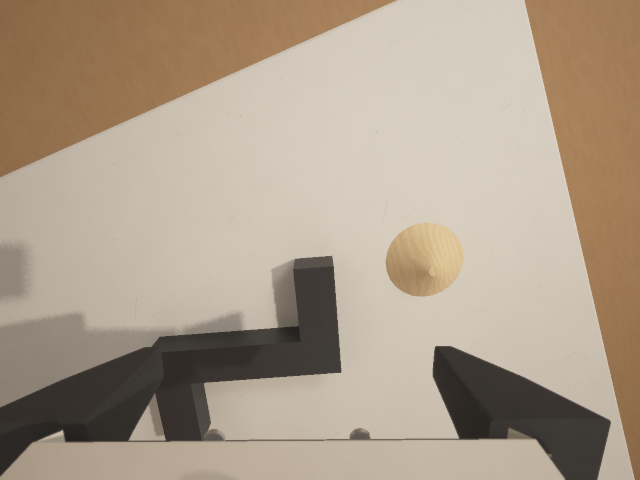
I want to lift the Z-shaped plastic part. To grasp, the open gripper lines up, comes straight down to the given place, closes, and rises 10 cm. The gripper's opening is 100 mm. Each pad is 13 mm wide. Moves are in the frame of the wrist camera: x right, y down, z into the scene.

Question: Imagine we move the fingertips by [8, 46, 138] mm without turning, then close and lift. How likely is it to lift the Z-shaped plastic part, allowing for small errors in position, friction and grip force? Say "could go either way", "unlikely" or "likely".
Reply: unlikely

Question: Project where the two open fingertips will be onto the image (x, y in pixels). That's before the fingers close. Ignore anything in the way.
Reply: [252, 362] and [387, 362]

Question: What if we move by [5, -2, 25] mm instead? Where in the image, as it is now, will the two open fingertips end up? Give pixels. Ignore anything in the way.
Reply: [197, 338] and [426, 337]

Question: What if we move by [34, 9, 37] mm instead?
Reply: [268, 354] and [481, 353]
